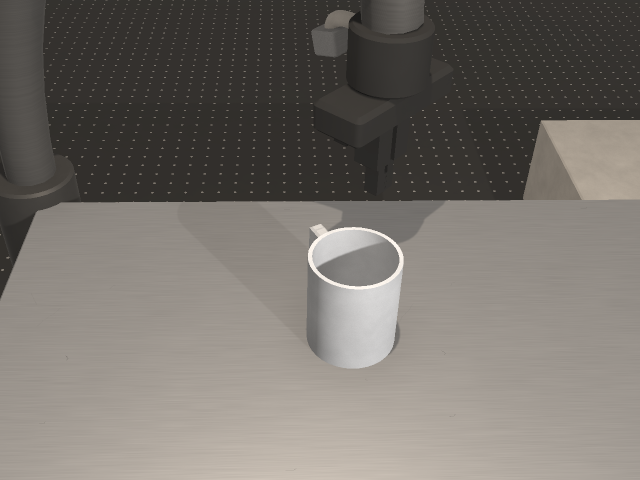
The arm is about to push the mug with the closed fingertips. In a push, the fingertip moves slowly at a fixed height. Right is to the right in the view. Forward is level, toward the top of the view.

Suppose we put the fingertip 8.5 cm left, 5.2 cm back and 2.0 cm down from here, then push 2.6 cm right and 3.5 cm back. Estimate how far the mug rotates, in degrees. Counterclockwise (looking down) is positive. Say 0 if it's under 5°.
0

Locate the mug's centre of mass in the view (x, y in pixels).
(348, 298)
